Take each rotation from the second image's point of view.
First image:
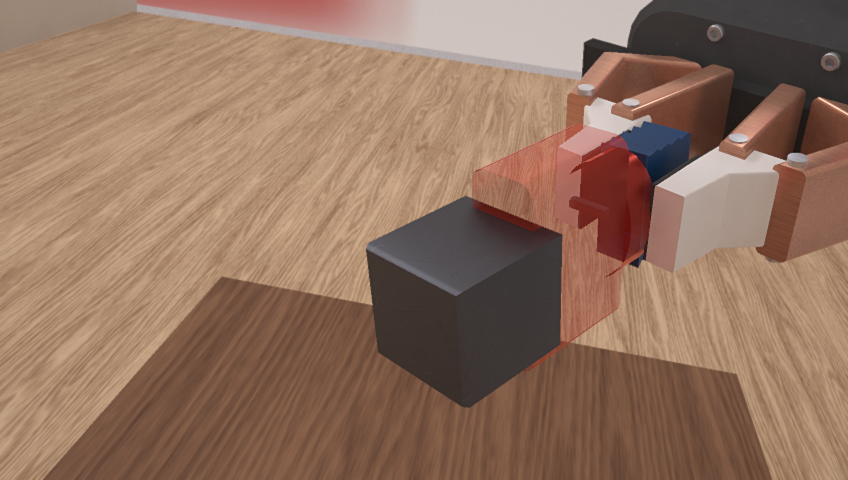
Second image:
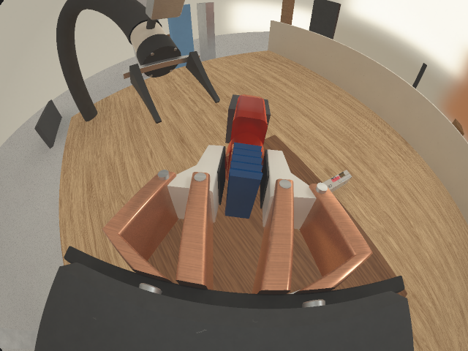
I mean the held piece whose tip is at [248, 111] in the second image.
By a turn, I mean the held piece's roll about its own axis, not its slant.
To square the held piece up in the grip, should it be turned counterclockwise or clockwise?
counterclockwise
